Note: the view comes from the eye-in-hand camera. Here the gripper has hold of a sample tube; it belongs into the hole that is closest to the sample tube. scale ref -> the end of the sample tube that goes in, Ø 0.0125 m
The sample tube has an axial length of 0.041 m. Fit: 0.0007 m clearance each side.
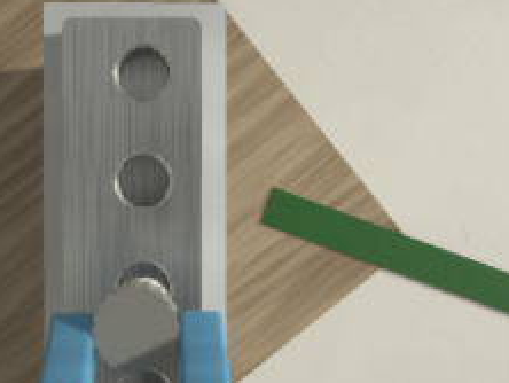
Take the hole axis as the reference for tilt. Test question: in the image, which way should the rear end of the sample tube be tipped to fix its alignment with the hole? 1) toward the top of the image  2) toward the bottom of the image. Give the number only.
2
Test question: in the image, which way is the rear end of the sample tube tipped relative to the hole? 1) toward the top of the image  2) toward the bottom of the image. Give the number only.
1
